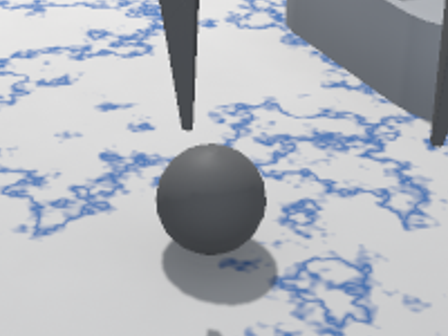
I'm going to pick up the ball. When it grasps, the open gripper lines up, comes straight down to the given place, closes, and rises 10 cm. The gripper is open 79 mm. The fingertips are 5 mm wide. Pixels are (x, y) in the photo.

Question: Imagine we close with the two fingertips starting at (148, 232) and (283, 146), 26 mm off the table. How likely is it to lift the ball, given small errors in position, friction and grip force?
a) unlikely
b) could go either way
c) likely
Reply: b
